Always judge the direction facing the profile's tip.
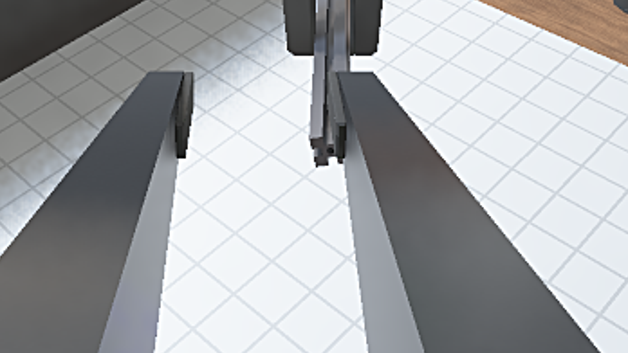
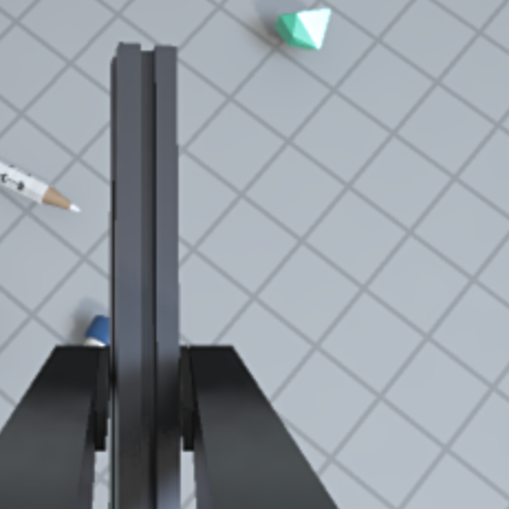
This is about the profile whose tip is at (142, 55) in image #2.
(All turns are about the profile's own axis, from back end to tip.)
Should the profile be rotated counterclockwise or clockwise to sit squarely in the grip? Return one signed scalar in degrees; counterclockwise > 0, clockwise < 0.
-10
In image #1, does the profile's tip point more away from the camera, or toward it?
toward
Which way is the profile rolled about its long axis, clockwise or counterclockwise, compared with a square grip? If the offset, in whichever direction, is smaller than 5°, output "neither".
counterclockwise
